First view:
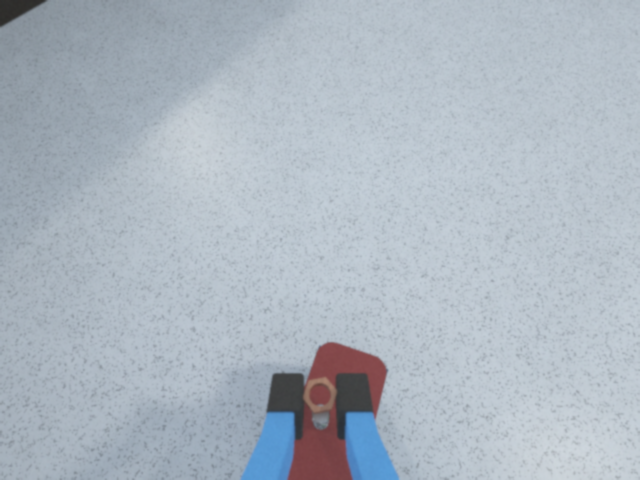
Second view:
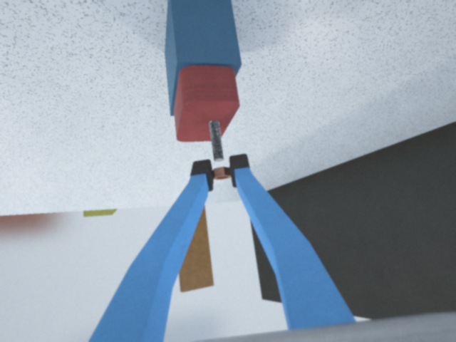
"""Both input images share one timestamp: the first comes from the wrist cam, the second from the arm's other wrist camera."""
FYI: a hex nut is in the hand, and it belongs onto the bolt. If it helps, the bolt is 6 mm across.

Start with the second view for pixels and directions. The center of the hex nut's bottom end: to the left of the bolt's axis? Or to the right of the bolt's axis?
right
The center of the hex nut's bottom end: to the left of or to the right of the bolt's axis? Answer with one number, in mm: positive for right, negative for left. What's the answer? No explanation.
1
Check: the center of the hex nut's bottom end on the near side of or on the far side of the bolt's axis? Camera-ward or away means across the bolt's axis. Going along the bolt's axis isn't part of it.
far side
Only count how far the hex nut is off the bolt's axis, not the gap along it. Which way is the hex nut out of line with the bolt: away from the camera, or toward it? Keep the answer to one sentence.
It is out of line away from the camera.
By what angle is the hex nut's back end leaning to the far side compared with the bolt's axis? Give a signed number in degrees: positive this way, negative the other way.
0
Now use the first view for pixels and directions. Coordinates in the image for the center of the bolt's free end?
(320, 413)
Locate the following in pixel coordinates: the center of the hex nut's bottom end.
(320, 396)
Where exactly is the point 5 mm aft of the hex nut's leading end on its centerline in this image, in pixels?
(320, 394)
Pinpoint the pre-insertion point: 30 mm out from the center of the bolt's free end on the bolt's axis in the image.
(321, 399)
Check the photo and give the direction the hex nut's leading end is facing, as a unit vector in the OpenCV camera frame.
[0.00, 0.50, 0.87]
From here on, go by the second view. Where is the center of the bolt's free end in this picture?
(218, 160)
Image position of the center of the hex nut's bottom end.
(221, 168)
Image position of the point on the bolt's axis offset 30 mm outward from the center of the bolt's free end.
(225, 214)
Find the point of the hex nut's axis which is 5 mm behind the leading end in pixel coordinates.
(222, 177)
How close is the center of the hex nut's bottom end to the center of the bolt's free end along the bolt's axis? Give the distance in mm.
4 mm
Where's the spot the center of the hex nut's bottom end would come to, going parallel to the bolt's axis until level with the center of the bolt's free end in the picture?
(220, 162)
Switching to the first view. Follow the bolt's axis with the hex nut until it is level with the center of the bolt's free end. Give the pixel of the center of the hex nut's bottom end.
(320, 398)
